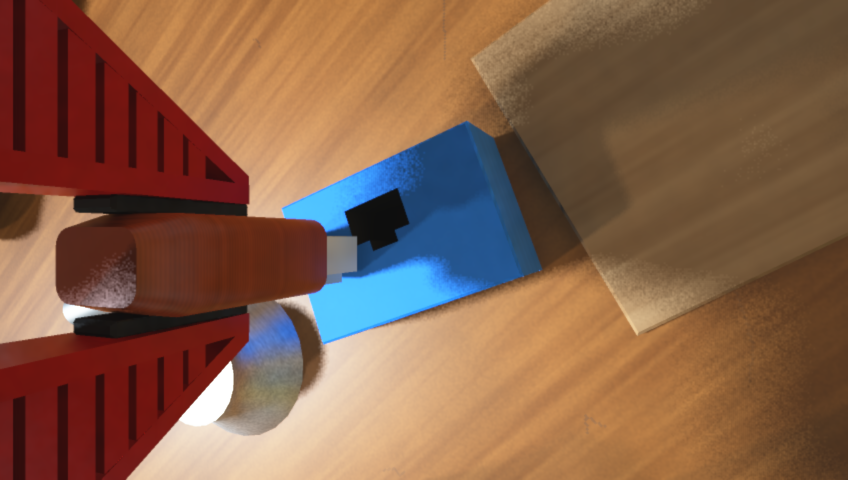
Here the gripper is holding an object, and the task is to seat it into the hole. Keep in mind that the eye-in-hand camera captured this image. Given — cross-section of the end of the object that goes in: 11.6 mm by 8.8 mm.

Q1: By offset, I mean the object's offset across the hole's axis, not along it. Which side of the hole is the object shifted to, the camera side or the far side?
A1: The far side, 8.4 mm.
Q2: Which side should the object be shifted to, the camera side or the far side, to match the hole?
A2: The camera side, 8.4 mm.
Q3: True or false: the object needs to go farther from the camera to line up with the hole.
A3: False
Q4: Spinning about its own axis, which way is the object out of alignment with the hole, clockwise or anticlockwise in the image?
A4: It's out clockwise.
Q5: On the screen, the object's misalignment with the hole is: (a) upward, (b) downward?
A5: (b) downward
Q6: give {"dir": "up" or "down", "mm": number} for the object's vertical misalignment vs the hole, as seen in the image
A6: {"dir": "down", "mm": 6.9}
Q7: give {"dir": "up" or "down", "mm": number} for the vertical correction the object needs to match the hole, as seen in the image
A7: {"dir": "up", "mm": 6.9}
